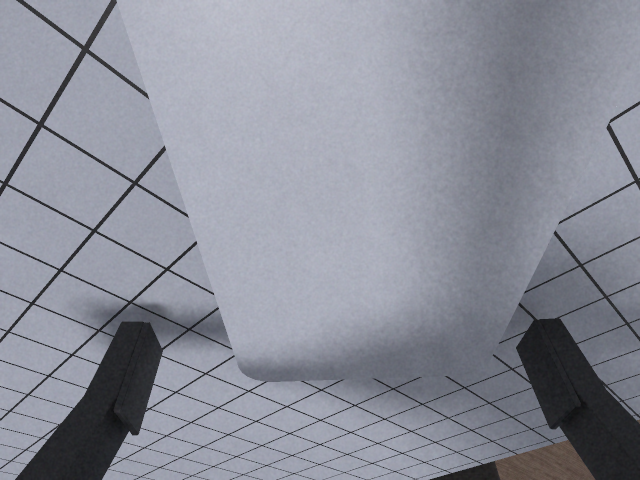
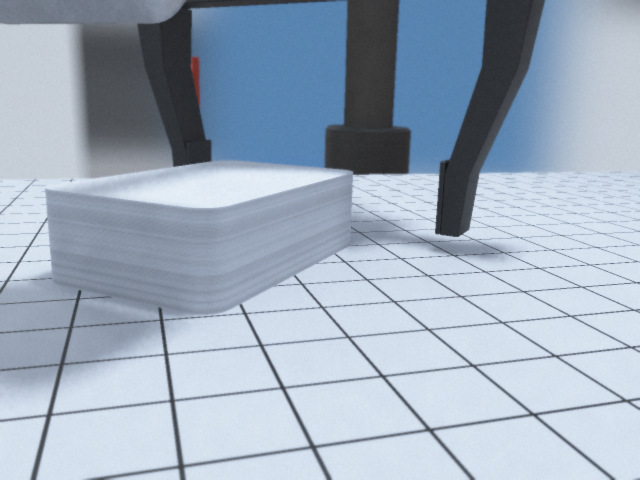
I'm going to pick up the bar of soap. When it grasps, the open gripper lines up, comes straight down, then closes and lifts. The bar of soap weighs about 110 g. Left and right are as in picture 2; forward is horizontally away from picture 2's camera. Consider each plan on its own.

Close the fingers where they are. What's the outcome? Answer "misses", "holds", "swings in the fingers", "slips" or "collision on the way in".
misses

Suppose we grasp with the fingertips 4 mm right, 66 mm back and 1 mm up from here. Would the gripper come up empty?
Yes

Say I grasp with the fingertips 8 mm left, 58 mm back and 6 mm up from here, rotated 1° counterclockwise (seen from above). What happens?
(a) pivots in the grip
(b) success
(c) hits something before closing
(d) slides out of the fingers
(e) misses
b

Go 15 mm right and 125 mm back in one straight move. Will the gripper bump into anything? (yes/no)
yes

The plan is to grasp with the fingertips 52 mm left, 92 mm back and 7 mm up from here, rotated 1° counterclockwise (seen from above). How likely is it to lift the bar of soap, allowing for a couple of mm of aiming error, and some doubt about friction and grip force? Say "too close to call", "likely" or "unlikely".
unlikely

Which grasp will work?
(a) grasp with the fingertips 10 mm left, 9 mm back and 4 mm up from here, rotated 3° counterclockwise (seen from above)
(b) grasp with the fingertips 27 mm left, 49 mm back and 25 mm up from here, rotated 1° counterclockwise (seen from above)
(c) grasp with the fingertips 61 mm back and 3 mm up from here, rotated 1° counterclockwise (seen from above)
(a)

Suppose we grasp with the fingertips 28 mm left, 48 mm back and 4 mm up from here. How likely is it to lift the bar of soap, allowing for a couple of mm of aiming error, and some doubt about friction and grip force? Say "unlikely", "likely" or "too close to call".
likely

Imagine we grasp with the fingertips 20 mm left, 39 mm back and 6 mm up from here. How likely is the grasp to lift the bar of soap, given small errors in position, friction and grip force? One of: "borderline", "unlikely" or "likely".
likely
